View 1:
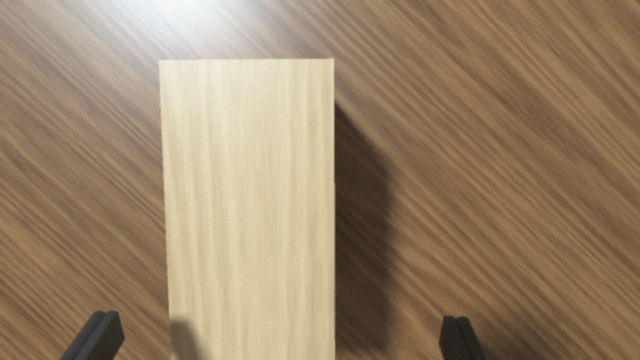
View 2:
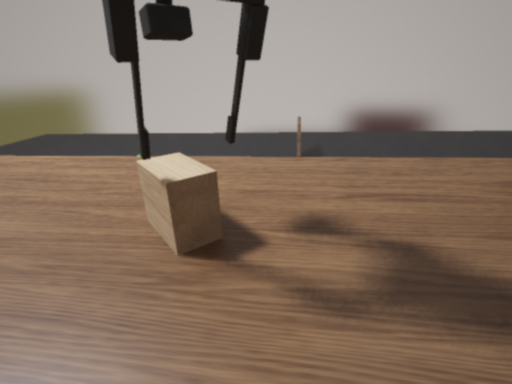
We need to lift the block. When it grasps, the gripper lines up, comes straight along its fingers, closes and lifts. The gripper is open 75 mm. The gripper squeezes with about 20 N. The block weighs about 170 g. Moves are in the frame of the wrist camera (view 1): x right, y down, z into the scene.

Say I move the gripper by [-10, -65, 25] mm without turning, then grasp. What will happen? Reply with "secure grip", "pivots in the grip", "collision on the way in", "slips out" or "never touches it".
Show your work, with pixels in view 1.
Open fingertips: [132, 76] and [382, 79]
Their height above the table: 58 mm
Way in: clear.
The fingers overlap it by 14 mm from their tips.
Width at the pads: 47 mm
Once gripped, the pads press on it head-on.
Weight: about 170 g
Center of mass: [267, 198]
The pads can hold that.
Answer: secure grip
